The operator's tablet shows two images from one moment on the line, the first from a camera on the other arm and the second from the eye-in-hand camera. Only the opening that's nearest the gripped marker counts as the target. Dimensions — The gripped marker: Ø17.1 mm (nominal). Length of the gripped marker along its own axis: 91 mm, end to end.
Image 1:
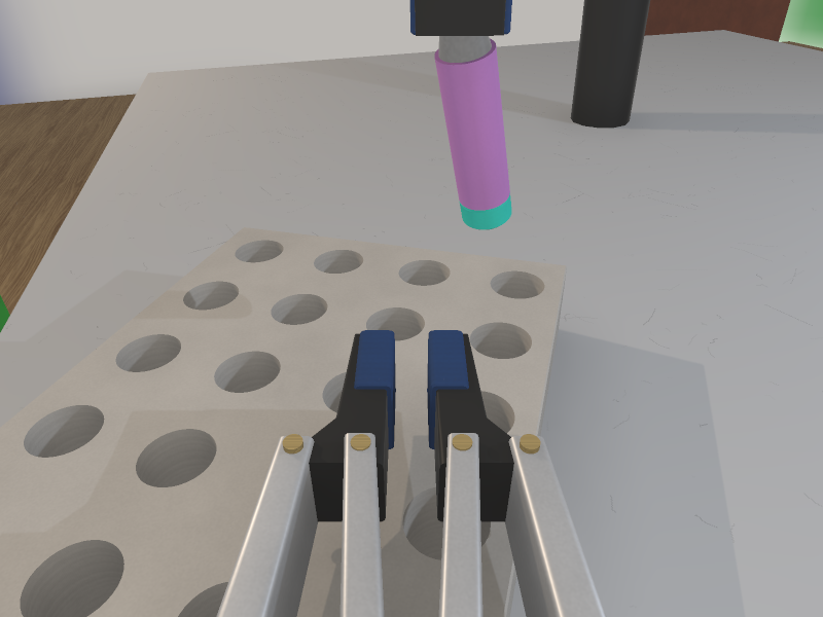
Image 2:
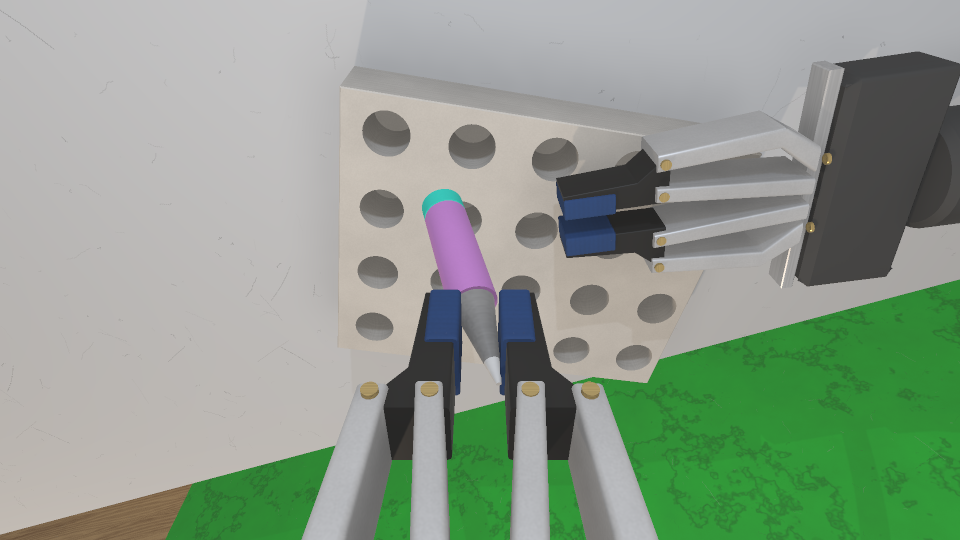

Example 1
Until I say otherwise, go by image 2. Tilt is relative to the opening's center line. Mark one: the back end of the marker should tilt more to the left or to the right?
left
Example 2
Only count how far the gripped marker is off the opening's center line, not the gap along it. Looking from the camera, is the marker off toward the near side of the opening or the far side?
Far side
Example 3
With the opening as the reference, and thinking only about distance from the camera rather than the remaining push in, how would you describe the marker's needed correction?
Closer to the camera
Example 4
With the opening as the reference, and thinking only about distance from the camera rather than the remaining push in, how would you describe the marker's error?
Further from the camera than the target
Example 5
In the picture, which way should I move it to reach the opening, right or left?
right
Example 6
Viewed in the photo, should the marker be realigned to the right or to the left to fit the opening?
Right
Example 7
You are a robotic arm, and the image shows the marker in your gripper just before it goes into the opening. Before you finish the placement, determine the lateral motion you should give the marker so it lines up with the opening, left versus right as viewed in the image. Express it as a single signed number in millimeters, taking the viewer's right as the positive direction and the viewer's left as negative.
+11.4 mm
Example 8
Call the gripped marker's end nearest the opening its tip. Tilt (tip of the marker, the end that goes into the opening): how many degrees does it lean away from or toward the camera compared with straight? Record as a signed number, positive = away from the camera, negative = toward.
-7.0°
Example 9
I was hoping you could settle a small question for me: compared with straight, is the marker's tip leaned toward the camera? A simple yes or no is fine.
Yes
